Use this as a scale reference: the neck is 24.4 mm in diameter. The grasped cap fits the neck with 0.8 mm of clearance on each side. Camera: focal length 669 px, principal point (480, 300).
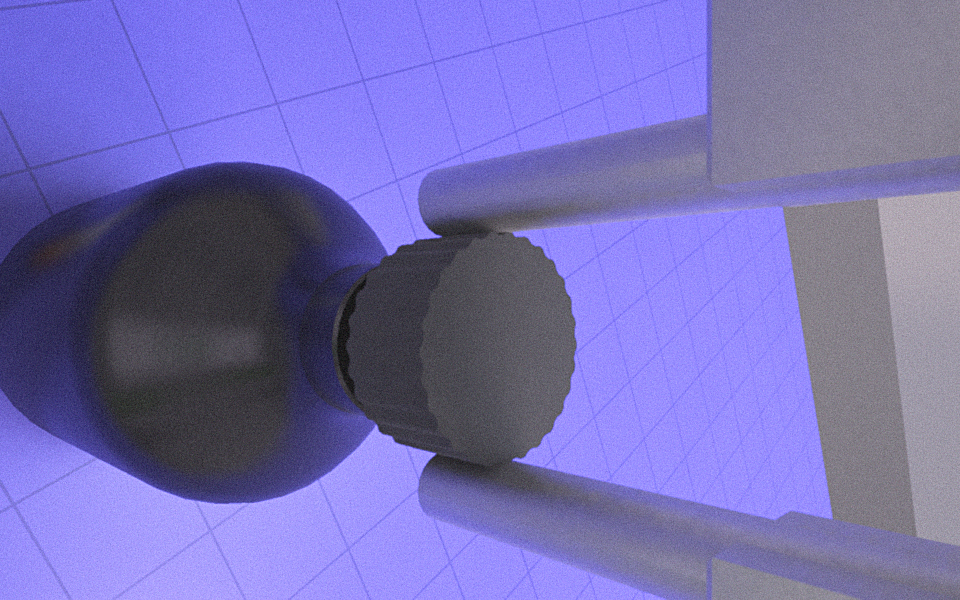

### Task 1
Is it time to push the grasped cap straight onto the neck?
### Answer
Yes. It's lined up and straight, so slide it straight on.
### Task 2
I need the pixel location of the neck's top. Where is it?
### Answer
(401, 341)
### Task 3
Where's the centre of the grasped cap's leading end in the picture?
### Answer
(434, 343)
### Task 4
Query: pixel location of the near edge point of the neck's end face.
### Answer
(337, 336)
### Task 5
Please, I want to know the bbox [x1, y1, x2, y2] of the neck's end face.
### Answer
[337, 265, 456, 417]
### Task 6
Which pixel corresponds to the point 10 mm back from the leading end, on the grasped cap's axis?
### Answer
(483, 346)
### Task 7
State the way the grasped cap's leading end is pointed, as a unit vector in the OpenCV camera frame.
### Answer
[-0.72, 0.00, 0.70]
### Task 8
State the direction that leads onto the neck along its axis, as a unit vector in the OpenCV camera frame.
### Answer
[-0.72, 0.00, 0.70]
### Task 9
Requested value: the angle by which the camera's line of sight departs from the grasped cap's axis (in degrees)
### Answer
42
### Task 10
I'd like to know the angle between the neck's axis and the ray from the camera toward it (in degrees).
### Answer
39
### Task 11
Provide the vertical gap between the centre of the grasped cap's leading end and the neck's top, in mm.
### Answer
7.5
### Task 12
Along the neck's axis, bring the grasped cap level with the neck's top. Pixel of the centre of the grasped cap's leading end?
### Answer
(401, 340)
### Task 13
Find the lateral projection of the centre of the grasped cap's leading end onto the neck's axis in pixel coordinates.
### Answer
(434, 343)
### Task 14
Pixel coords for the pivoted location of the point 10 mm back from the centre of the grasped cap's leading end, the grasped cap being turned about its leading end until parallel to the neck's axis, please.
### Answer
(483, 346)
